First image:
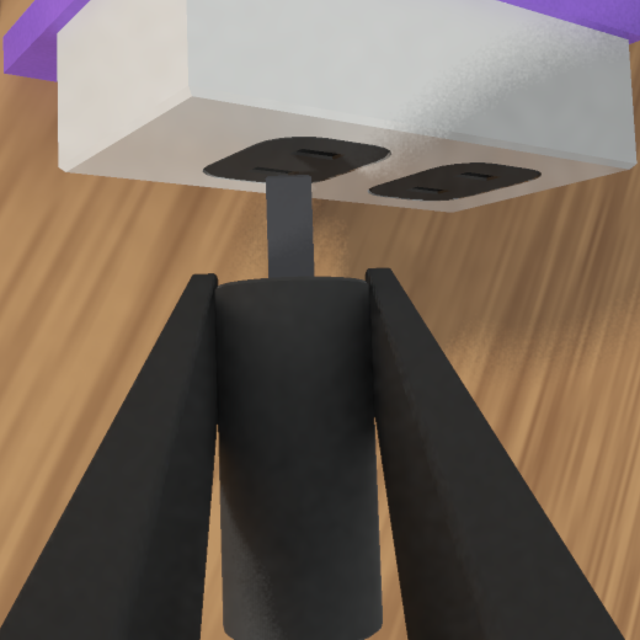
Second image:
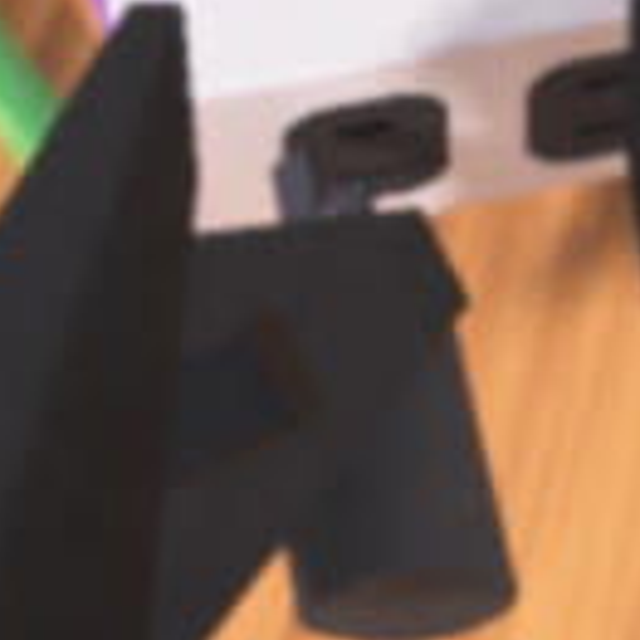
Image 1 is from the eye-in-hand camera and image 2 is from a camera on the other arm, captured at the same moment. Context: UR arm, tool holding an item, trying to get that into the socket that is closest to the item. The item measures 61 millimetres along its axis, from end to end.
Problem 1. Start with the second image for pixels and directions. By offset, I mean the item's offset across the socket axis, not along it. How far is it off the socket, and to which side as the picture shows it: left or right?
7 mm to the left

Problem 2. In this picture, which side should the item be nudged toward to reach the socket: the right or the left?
It should be nudged toward the right.

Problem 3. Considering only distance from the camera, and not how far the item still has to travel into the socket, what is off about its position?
It is too close to the camera

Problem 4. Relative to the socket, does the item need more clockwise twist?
Yes.

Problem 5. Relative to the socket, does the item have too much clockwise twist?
No.

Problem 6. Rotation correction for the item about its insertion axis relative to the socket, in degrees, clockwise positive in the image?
+34
